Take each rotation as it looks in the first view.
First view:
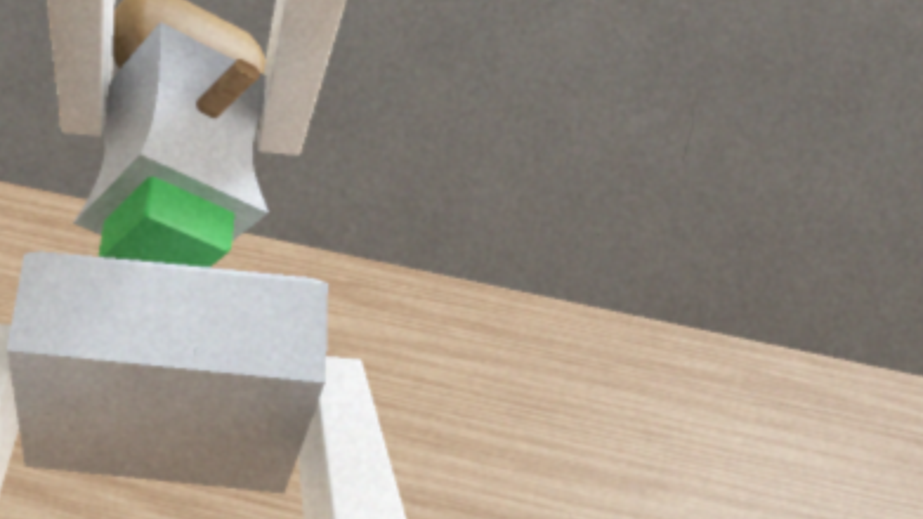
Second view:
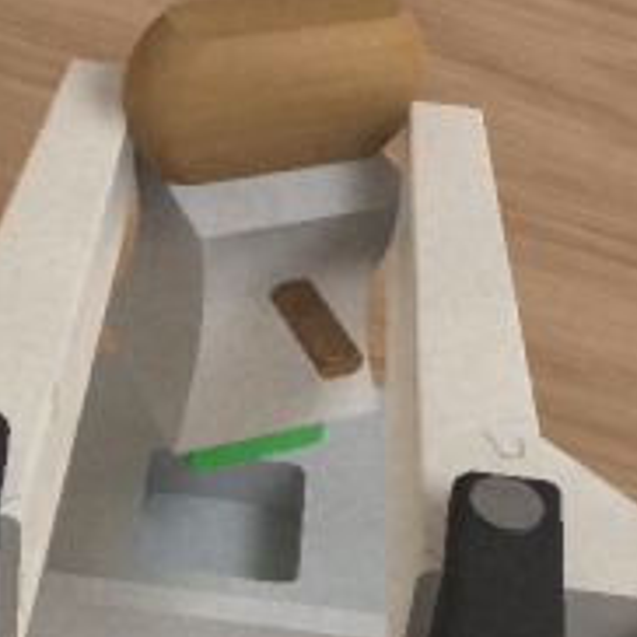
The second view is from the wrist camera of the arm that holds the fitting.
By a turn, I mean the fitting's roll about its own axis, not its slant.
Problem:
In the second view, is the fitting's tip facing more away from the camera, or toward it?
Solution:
Away
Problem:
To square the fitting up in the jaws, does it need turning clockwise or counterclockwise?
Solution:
Counterclockwise
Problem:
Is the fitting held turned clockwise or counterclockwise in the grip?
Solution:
Clockwise
